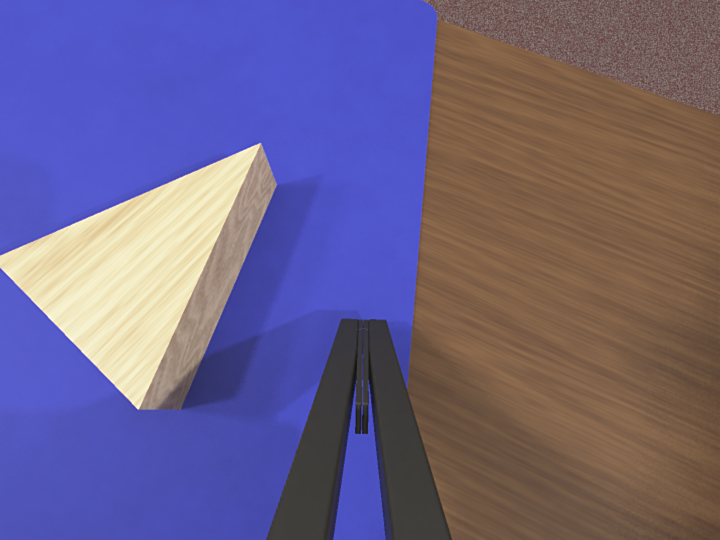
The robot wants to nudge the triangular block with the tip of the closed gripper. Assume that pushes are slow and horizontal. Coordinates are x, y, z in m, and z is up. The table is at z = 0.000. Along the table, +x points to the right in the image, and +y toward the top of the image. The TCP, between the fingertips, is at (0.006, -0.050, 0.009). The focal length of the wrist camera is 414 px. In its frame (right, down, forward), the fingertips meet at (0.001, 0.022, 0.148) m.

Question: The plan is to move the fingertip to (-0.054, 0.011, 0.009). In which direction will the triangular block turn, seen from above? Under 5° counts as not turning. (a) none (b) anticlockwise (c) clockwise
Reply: b
